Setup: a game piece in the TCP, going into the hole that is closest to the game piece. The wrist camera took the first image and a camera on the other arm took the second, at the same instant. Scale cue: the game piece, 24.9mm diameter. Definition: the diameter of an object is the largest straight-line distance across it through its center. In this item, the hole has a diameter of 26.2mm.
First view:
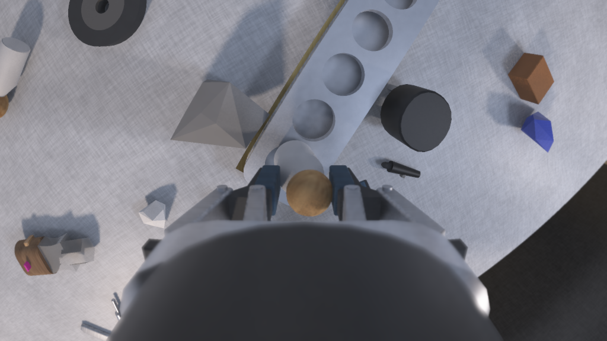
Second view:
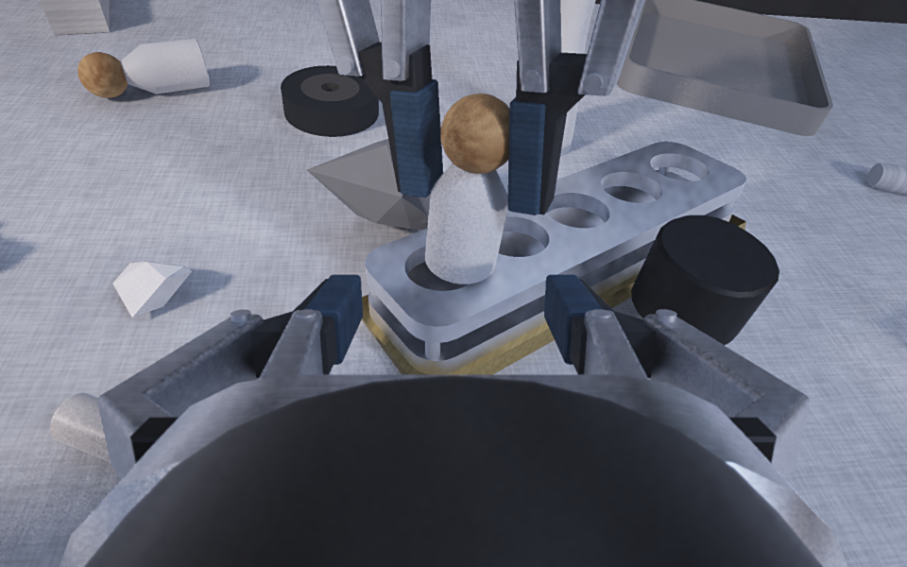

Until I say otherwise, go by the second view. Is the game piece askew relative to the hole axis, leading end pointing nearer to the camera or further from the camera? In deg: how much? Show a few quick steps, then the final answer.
If it were straight, the game piece would be seen about 52° from end-on
It's seen about 48° from end-on
Its rear end leans 52 - 48 = 4° nearer to the camera, so its leading end points further from the camera
Final answer: 4° further
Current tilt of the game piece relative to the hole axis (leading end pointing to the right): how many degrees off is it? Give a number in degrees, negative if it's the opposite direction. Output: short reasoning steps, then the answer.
Leading end at (460, 260)
50 mm back along its center line: (479, 131)
If it were straight, that would be at (466, 125)
The difference has a component of 12.8 px to the right
At about 3.45 px/mm, that's 12.8 / 3.45 = 3.7 mm
Its rear end leans asin(3.7 / 50) = 4° that way, so its leading end points to the left
Final answer: -4
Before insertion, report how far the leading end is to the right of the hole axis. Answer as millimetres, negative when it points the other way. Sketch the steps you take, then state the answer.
Leading end at (460, 260), hole at (442, 266)
Gap along the axis ≈ 1.3 mm
Pushed straight in, it lands at (460, 263)
Its miss has a component of 17.9 px to the right
Scale that way ≈ 2.85 px/mm
Offset = 17.9 / 2.85 = 6.3 mm
Final answer: 6.3
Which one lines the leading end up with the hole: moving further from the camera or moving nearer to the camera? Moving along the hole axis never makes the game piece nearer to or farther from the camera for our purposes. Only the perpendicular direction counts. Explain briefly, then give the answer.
The second view: leading end at (460, 260), hole at (442, 266)
The first view: leading end at (293, 159), hole at (285, 165)
Let g be the gap along the axis, d the offset away from the second view's camera, and s the offset to the right in the second view
s ≈ 6.3 mm
In the second view it looks 2.3 mm out along the axis: 0.78 g + 0.62 d - 0.01 s = 2.3
In the first view it looks -3.2 mm out along the axis: 0.31 g - 0.91 d - 0.27 s = -3.2
Solving: g = 1.4 mm, d = 2.1 mm
Final answer: Nearer
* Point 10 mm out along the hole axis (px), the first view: (286, 170)
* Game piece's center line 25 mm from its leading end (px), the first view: (300, 174)
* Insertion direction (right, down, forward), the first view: [-0.09, -0.33, 0.94]
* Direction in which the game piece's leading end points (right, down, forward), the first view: [-0.18, -0.36, 0.92]
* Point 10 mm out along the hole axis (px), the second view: (442, 243)
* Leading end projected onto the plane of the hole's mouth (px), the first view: (293, 158)
